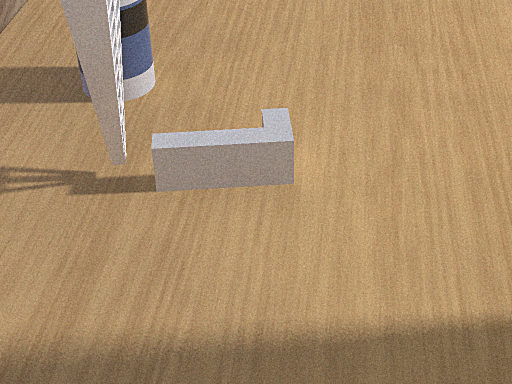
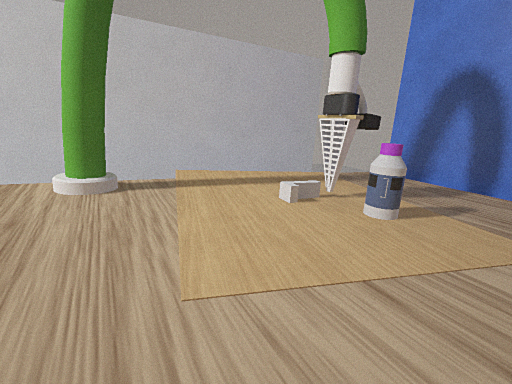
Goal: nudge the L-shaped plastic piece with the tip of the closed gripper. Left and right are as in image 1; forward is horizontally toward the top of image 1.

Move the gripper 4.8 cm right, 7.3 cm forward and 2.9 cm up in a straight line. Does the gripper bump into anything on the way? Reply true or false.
false
